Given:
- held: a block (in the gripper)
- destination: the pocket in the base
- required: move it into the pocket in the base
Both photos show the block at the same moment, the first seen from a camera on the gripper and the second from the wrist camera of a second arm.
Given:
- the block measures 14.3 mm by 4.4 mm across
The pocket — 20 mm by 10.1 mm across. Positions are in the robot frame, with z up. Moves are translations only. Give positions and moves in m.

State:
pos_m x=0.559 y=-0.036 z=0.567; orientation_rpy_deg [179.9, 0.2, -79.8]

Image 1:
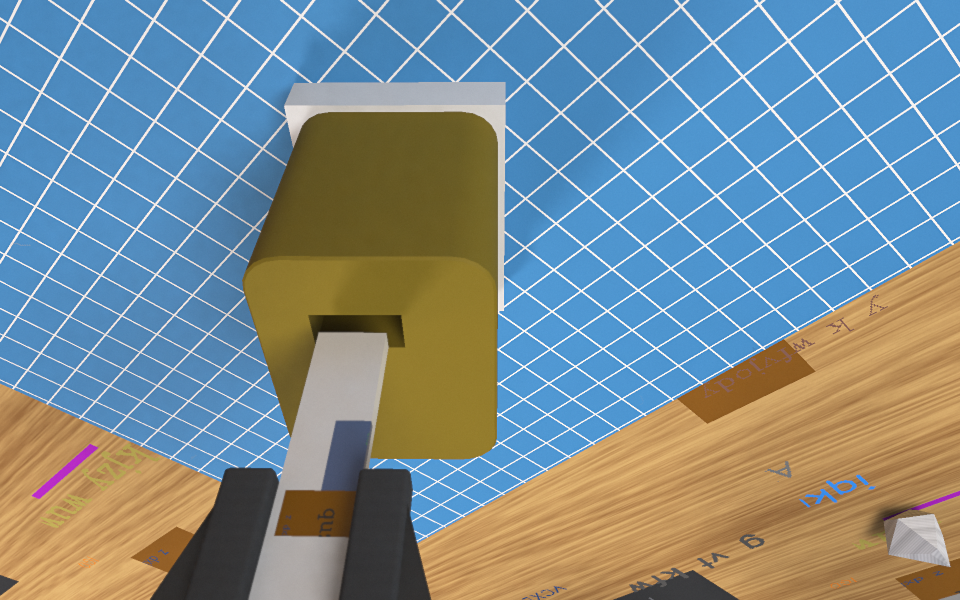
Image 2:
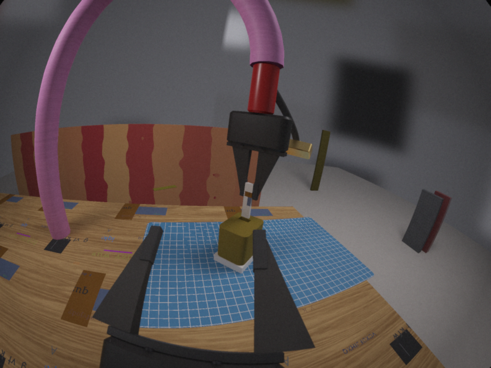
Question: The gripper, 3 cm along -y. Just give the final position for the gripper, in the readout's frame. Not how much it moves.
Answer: x=0.559 y=-0.066 z=0.567
